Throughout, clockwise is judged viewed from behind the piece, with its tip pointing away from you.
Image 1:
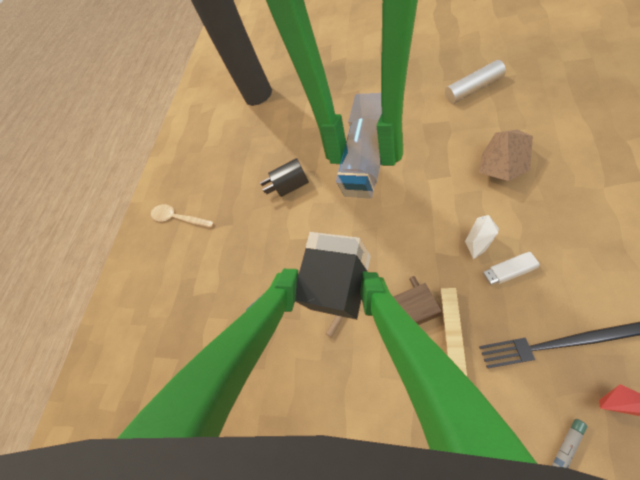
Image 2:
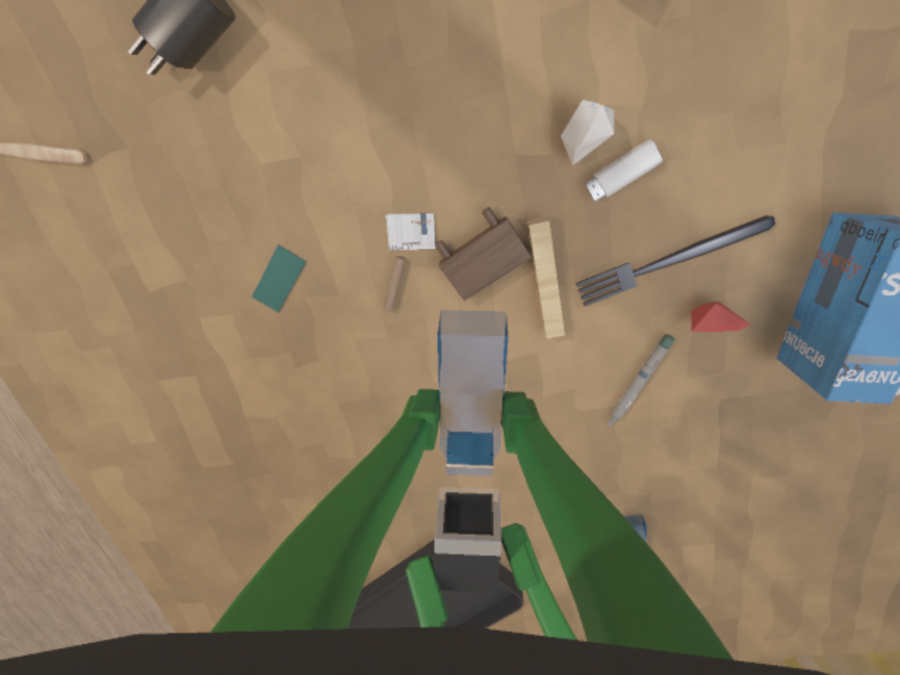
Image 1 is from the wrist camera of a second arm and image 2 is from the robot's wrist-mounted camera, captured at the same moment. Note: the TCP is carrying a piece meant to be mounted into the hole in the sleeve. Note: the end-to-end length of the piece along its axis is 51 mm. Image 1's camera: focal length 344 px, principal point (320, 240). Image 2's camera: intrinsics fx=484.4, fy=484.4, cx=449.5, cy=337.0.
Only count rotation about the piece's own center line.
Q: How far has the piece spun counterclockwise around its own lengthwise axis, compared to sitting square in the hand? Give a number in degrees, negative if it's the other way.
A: 0
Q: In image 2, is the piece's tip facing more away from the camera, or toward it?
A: Away
